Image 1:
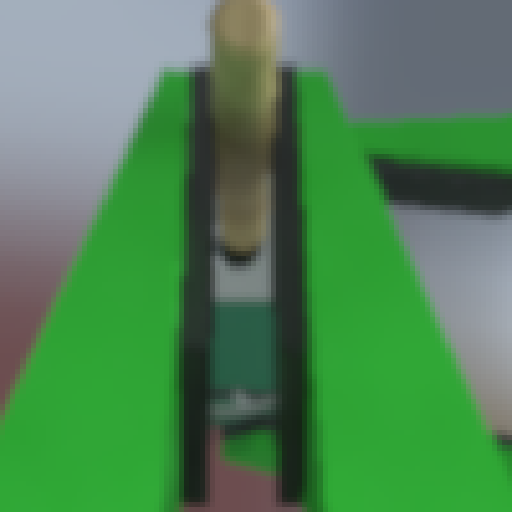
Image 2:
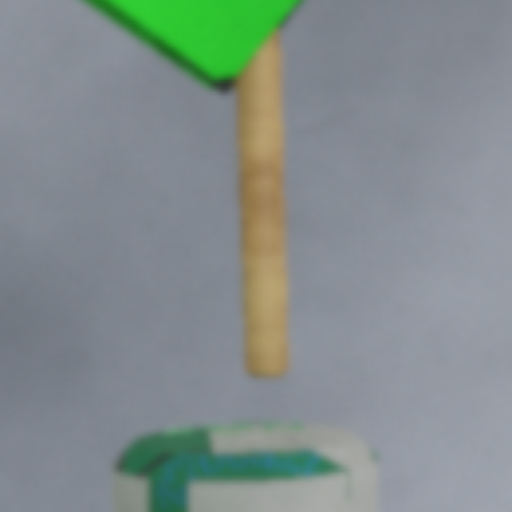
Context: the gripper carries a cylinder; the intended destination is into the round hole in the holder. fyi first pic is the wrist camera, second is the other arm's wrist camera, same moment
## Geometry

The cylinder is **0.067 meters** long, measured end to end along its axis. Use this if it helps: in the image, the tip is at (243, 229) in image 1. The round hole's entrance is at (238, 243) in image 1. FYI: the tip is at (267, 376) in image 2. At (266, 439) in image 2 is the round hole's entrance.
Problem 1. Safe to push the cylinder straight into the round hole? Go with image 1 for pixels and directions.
Not yet. Move the cylinder 0.5 mm left. Then slide it straight in.
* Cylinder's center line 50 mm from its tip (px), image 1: (243, 94)
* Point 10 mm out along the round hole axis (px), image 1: (238, 224)
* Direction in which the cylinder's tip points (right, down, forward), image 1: [-0.01, 0.26, 0.97]
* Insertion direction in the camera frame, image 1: [-0.01, 0.26, 0.97]
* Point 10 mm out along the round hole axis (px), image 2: (263, 340)
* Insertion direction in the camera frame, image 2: [0.03, 0.97, 0.24]
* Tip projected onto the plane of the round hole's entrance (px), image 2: (269, 440)
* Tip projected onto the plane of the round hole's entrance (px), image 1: (243, 241)
